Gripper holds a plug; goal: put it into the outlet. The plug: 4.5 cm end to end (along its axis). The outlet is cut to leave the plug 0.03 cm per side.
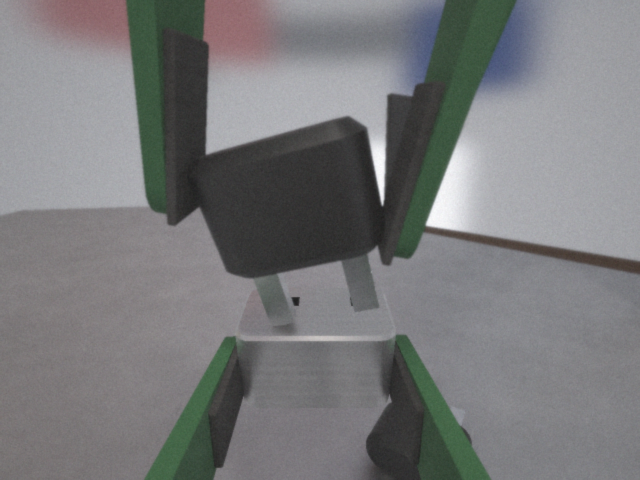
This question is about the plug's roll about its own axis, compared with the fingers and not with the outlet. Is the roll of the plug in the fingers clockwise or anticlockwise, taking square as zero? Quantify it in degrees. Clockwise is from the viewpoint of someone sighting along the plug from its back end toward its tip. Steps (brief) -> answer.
Across its tip, its midline runs from (273, 323) to (379, 304)
Square in the fingers, that would run from (273, 323) to (379, 304)
So it's rolled about 0°
Final answer: 0°
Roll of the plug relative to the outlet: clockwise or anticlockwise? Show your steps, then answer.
Across its tip, its midline runs from (273, 323) to (379, 304)
Matched to the outlet, that would run from (273, 325) to (378, 302)
So it's rolled about 3° clockwise
Final answer: clockwise
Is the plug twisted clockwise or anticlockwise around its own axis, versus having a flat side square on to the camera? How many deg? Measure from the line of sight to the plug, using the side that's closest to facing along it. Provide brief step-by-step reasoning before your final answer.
Across its tip, its midline runs from (273, 323) to (379, 304)
Square to the camera, that would run from (272, 331) to (376, 297)
So it's rolled about 13° clockwise
Final answer: clockwise, 13°
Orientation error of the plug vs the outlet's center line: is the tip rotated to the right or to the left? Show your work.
Tip at (325, 314)
30 mm back along its center line: (292, 206)
If it were straight, that would be at (325, 203)
The difference has a component of 33.6 px to the left
At about 4.46 px/mm, that's 33.6 / 4.46 = 7.5 mm
Its back end leans asin(7.5 / 30) = 14° that way, so its tip points to the right
Final answer: right
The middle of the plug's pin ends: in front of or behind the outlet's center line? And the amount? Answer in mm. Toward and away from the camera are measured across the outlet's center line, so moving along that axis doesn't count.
in front, 11.0 mm
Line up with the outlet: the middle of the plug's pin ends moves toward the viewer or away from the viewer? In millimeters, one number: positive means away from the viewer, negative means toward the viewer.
11.0
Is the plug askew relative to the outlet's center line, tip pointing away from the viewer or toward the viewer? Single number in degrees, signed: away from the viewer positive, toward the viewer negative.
-1
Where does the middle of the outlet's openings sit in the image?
(324, 301)
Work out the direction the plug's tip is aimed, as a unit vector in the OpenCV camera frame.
[0.25, 0.89, 0.37]
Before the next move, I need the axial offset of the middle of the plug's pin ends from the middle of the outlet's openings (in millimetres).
3.6 mm
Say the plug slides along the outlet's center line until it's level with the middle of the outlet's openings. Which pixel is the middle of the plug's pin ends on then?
(325, 325)
